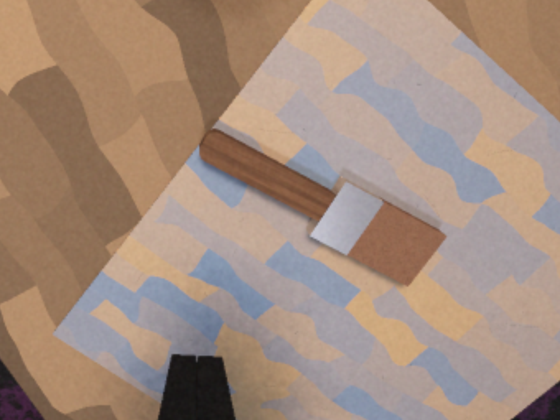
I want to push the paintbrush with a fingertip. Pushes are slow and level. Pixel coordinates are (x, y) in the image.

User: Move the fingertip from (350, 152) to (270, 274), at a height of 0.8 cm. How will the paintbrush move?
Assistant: It slides, and turns counterclockwise by about 45° (seen from above).
